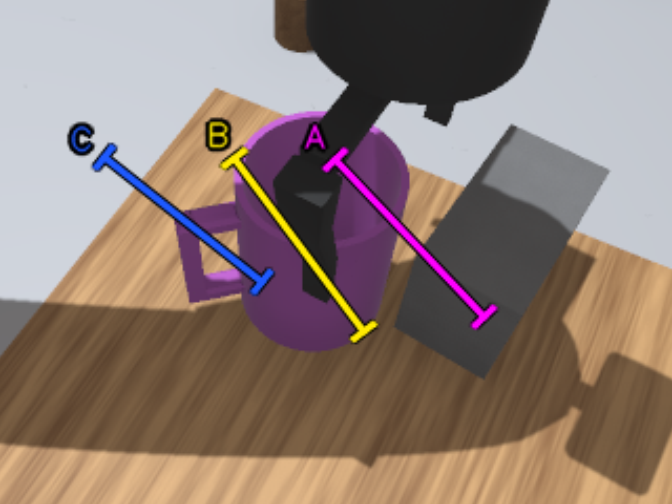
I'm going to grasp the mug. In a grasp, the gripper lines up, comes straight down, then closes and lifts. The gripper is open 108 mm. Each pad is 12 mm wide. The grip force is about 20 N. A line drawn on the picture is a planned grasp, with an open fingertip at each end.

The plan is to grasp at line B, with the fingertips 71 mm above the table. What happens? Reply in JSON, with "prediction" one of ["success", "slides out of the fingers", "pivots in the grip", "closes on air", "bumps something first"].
{"prediction": "success"}
